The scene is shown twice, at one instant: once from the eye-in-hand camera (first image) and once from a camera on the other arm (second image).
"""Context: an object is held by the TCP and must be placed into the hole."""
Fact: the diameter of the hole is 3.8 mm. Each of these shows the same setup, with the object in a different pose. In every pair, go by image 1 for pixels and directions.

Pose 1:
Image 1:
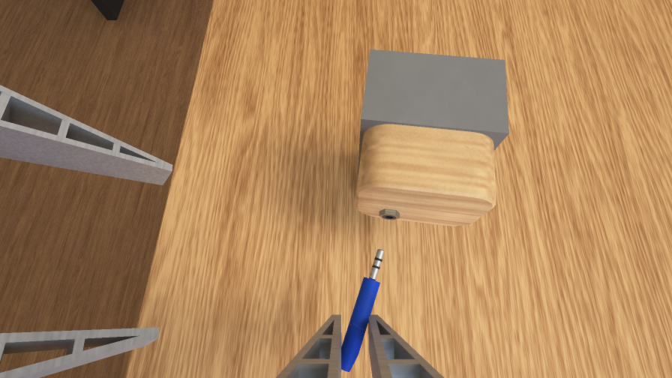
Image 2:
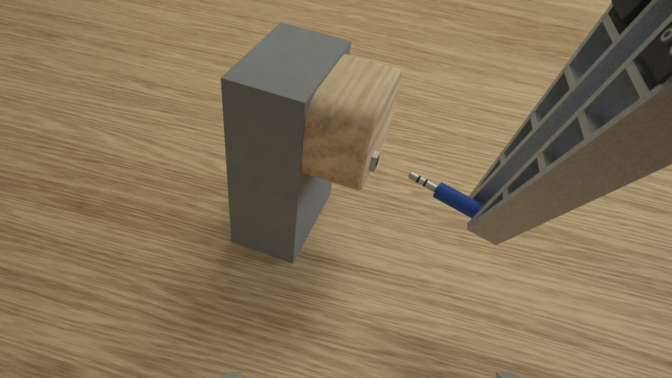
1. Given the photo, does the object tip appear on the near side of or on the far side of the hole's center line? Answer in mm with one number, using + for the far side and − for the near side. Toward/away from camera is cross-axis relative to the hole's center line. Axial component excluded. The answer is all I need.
-1
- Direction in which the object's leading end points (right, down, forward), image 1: [0.33, -0.91, 0.25]

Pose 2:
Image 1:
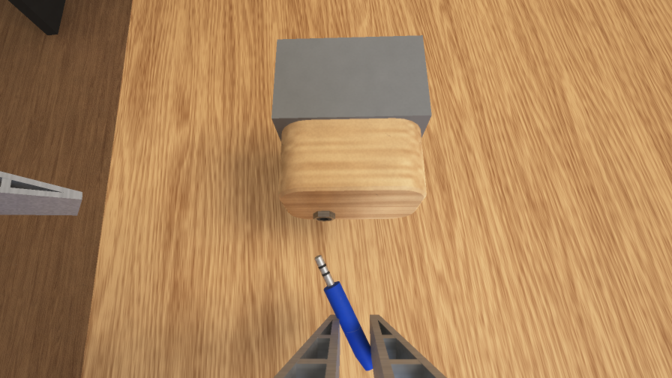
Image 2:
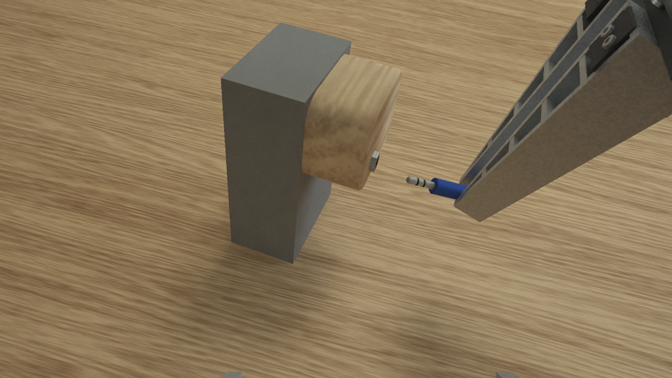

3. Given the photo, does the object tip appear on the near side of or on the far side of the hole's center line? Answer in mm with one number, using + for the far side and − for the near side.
2
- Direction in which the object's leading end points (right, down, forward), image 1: [-0.43, -0.90, 0.03]

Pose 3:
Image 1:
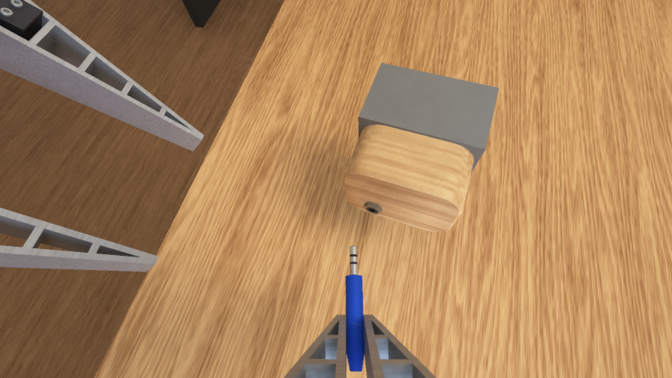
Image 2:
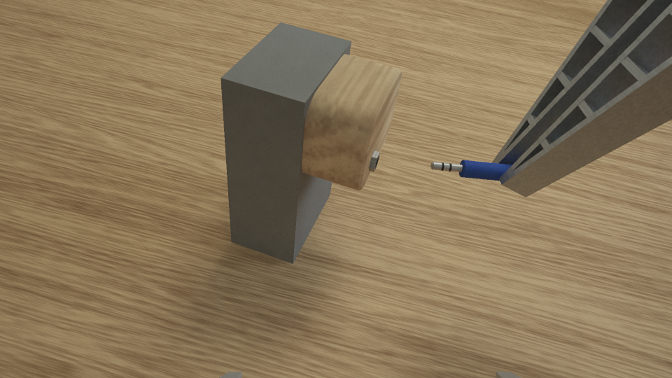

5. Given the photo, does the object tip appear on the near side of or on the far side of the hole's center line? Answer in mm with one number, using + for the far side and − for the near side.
-9
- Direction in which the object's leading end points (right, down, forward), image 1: [0.00, -0.91, 0.41]

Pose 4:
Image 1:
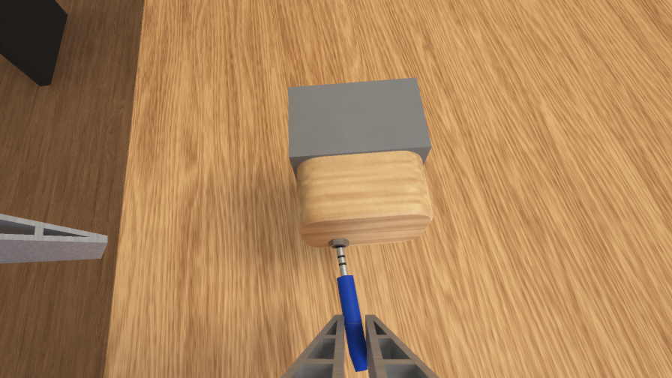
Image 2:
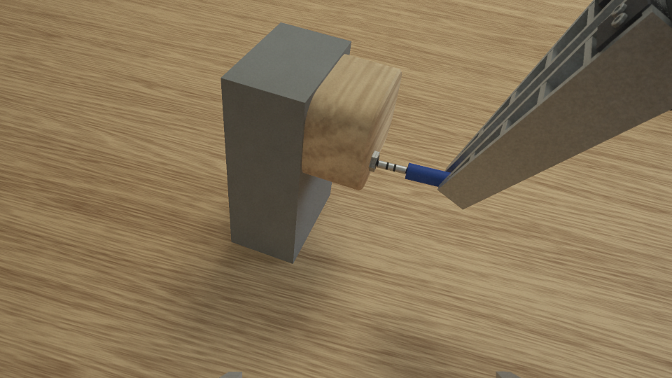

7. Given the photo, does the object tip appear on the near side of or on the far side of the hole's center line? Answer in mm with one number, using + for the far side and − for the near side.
1
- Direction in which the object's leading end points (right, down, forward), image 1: [-0.17, -0.90, 0.41]

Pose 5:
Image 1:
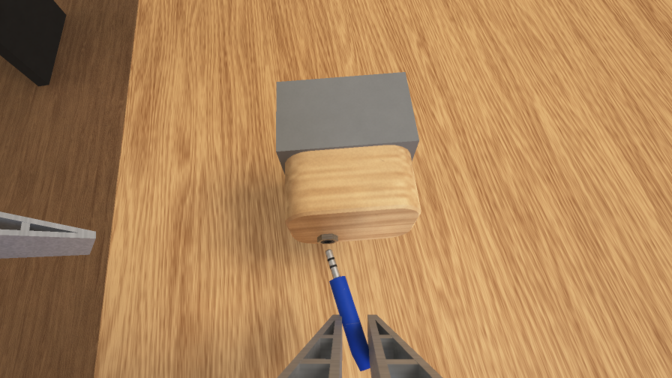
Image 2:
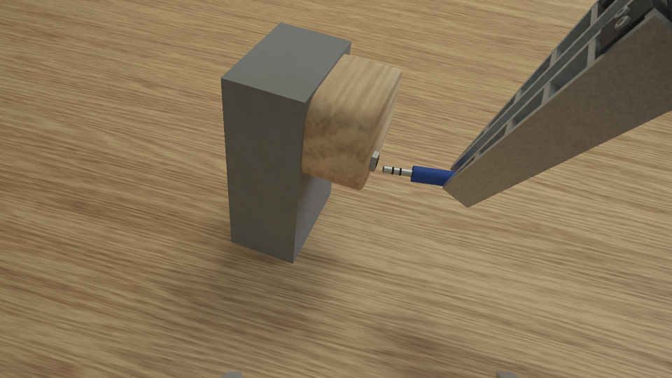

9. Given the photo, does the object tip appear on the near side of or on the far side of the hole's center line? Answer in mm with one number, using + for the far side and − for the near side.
3
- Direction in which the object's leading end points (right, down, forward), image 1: [-0.31, -0.86, 0.40]
